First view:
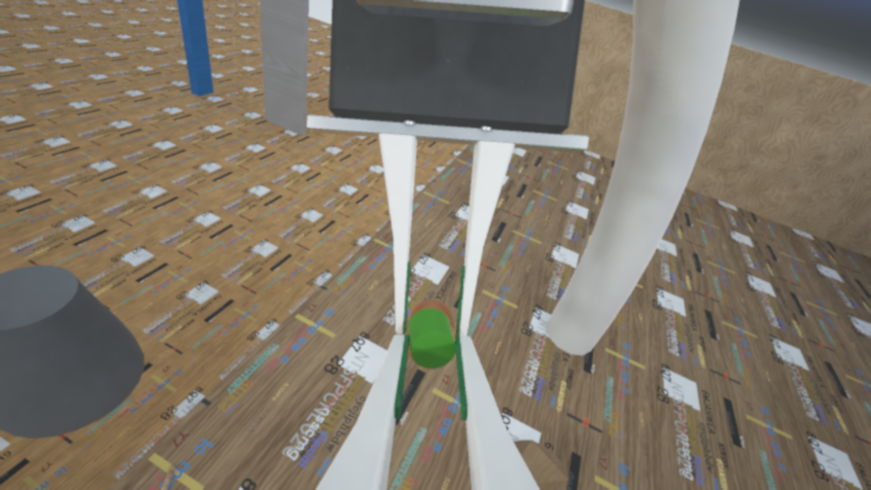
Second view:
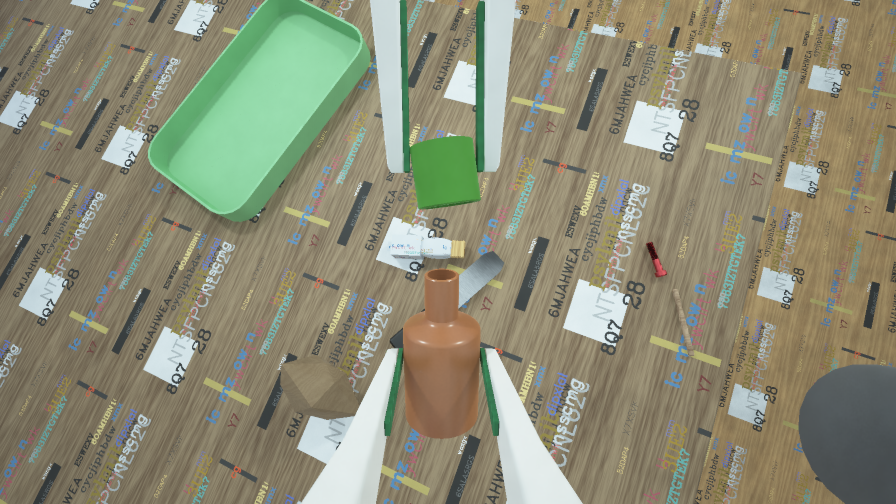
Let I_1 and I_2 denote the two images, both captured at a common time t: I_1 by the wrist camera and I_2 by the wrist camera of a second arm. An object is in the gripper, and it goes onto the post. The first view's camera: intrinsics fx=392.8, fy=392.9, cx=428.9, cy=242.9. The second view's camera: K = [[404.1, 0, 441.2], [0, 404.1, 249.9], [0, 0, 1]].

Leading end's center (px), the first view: (428, 325)
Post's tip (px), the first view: (430, 358)
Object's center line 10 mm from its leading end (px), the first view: (431, 342)
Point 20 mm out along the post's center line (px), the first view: (429, 378)
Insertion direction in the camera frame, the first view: [0.01, -0.11, 0.99]
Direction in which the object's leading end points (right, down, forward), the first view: [-0.11, -0.36, 0.93]
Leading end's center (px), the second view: (449, 205)
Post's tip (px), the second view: (441, 274)
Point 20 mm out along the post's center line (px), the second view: (441, 212)
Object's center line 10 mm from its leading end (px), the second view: (443, 163)
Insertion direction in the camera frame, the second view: [0.00, 0.95, 0.31]
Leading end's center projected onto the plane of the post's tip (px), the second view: (449, 308)
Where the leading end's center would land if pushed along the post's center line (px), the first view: (429, 305)
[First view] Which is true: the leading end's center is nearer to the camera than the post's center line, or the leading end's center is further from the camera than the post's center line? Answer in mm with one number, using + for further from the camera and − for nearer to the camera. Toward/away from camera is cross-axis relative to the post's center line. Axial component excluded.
-23.6
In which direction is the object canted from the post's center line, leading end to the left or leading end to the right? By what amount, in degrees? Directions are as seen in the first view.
Left, 8°
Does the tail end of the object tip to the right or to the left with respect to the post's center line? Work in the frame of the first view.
Right
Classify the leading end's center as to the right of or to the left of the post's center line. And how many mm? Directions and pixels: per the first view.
Left, 1.0 mm
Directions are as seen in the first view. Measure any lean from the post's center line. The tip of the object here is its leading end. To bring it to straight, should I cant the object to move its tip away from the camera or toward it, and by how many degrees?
Tip away from the camera, 15°
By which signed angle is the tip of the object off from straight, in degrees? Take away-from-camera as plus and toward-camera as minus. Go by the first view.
-15°
